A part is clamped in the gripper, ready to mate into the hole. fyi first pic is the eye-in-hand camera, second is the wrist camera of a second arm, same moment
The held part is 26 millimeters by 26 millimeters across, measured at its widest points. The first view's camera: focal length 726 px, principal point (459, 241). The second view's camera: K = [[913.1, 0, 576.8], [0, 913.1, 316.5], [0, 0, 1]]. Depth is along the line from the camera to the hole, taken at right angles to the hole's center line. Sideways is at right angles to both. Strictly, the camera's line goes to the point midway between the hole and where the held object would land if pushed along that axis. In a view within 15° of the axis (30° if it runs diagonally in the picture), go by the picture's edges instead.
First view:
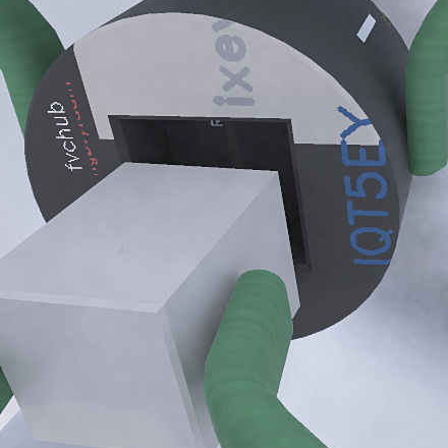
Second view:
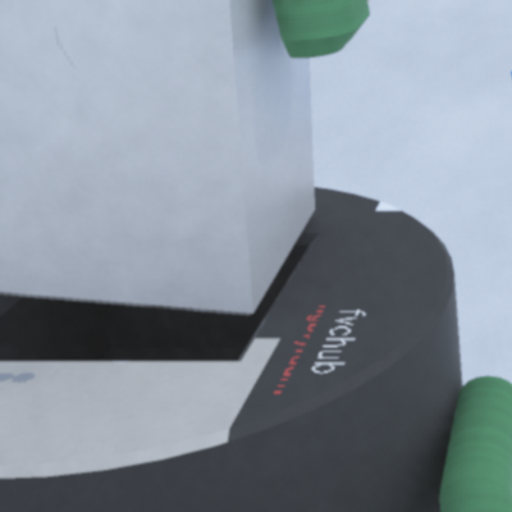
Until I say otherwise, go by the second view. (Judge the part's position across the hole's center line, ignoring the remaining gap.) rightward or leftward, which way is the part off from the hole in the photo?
rightward

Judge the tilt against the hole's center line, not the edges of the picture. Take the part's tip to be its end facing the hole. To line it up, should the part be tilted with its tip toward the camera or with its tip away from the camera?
Tilt it 3° with its tip toward the camera.

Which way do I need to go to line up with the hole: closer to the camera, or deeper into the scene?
Closer to the camera.

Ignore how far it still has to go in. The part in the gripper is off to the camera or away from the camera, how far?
Away from the camera, 5 mm.

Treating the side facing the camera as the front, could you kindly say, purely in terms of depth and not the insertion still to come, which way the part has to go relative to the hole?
Toward the front

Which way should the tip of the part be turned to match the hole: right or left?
Right
